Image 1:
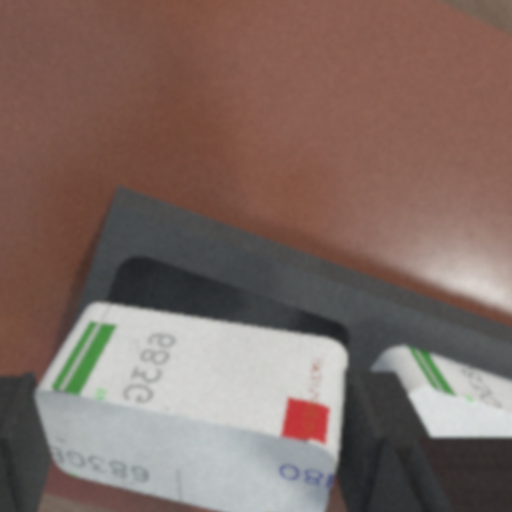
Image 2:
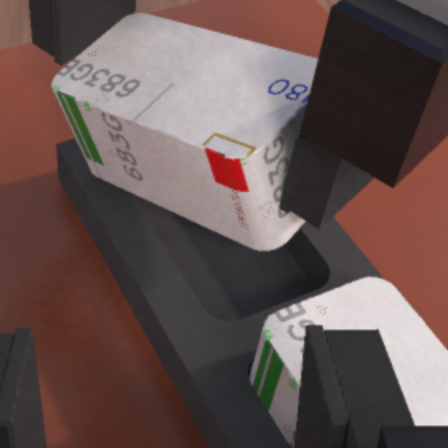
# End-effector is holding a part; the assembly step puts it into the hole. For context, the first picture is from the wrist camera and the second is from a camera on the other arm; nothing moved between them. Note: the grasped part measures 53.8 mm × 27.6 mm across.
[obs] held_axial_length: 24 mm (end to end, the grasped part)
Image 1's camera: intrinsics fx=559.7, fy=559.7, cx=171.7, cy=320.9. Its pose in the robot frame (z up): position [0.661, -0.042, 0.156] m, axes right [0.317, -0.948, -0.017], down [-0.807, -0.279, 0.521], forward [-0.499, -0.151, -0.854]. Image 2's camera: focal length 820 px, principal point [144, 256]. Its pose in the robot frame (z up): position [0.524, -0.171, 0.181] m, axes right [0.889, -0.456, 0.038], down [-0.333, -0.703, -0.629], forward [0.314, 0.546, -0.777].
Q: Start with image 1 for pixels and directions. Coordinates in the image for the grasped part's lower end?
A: [208, 367]
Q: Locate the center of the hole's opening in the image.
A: [220, 342]
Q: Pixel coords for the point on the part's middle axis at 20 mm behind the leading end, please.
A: [183, 443]
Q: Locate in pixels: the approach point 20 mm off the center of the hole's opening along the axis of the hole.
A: [225, 398]
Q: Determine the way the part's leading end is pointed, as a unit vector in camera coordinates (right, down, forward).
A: [0.29, -0.65, 0.70]
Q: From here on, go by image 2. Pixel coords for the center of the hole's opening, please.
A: [214, 209]
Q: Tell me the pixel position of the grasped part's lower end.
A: [210, 167]
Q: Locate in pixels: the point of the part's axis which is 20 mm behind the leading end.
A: [186, 93]
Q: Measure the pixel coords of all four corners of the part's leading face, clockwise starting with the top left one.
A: [82, 170], [162, 96], [357, 163], [272, 258]
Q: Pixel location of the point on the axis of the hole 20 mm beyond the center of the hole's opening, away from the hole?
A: [224, 142]
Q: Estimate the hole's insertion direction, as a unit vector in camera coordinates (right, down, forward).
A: [-0.04, 0.63, 0.78]
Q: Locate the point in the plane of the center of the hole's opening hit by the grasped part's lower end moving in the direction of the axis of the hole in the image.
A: [205, 201]
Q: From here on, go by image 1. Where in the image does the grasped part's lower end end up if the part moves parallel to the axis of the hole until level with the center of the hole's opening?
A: [207, 340]
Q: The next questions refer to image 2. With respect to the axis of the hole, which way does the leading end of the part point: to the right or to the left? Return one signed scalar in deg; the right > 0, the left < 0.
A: 19
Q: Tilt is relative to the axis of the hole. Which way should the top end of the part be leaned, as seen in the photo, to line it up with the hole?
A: Right
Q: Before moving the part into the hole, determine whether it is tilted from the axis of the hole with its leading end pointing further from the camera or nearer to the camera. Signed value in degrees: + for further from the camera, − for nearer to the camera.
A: 0
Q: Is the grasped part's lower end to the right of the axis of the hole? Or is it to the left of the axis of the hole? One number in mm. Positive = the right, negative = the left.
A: -2.1
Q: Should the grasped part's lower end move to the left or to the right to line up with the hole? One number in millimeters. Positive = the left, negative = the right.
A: -2.1
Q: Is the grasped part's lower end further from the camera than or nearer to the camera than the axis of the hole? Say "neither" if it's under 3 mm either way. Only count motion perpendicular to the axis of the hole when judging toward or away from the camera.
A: neither
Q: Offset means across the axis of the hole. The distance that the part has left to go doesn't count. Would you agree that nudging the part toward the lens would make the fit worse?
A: No
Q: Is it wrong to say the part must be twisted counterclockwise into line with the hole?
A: Yes
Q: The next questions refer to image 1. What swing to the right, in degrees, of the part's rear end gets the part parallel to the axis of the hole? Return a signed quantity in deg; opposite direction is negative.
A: 17
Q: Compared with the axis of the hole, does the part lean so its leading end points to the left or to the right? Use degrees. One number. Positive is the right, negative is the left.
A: 17
